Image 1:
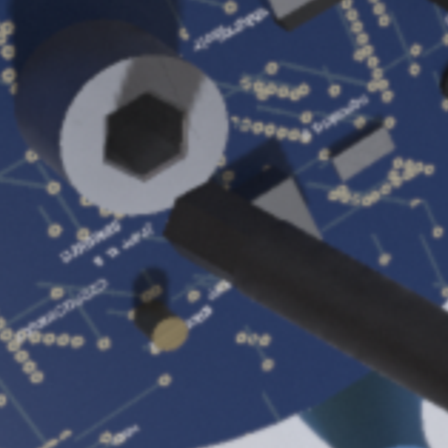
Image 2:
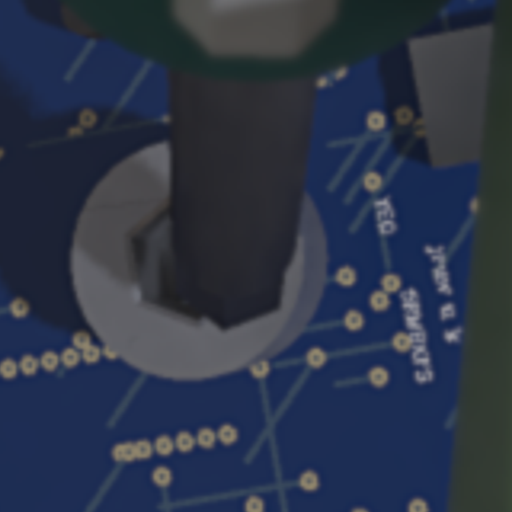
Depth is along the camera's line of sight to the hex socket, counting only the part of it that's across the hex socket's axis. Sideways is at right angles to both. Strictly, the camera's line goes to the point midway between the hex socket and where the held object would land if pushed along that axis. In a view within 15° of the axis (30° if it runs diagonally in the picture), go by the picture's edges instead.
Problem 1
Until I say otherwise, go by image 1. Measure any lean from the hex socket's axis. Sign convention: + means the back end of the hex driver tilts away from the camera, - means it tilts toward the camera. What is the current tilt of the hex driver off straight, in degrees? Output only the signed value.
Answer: +18
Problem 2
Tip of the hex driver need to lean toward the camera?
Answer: No
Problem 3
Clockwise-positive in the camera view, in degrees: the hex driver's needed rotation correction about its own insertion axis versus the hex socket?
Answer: -17°
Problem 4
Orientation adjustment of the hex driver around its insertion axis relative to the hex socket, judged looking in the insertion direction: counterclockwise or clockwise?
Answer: counterclockwise
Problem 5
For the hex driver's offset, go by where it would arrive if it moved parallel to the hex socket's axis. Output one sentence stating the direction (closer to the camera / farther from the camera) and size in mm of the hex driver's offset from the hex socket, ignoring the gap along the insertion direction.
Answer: The hex driver is 4.0 mm farther from the camera.
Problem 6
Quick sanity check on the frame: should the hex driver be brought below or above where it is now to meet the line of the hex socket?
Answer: Above
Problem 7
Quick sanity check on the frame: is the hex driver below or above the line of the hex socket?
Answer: Below
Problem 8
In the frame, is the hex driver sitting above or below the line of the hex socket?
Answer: Below
